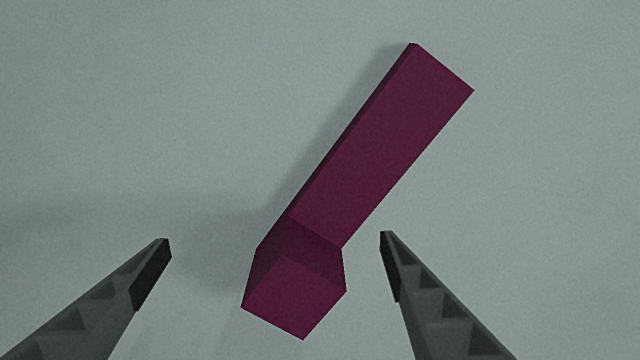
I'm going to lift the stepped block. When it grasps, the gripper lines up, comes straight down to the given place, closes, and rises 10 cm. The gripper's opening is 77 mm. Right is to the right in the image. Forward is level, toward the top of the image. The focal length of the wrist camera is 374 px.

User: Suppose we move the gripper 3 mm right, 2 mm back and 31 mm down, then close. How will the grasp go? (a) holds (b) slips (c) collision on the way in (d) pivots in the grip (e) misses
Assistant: e

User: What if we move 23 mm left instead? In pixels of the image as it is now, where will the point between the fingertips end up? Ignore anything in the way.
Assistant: (212, 244)

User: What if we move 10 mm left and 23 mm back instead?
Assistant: (251, 295)

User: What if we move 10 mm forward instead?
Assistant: (273, 219)

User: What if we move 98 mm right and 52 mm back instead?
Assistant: (512, 348)
